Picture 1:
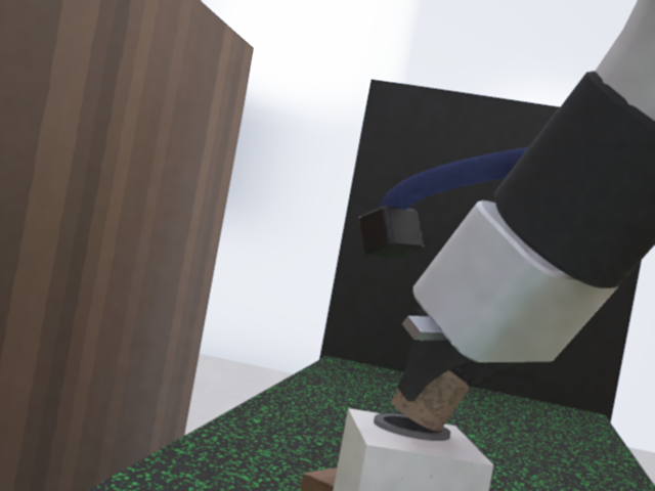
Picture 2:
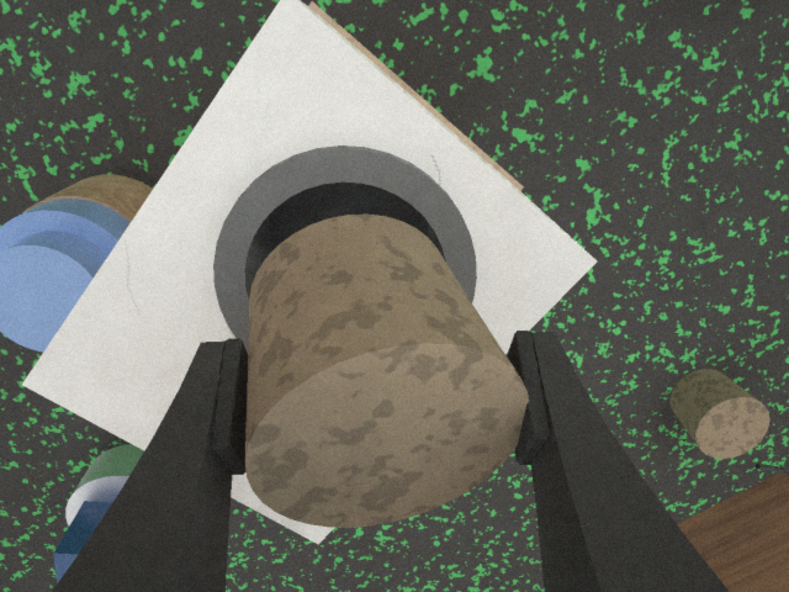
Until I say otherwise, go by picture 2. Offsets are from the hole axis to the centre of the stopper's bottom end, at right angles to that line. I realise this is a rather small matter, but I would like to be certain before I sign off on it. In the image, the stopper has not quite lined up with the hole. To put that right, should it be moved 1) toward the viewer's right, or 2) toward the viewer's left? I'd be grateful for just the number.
2
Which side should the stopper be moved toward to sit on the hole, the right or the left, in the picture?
left
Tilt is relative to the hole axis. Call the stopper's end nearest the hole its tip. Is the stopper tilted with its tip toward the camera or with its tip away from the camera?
It's tilted 16° with its tip toward the camera.
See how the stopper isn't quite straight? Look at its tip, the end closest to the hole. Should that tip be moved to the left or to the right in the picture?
Right
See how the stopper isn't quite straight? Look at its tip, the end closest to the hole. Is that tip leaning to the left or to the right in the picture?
Left
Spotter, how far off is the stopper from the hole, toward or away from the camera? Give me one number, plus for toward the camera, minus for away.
-1 mm
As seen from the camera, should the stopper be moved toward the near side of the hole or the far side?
near
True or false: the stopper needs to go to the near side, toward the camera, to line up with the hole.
True
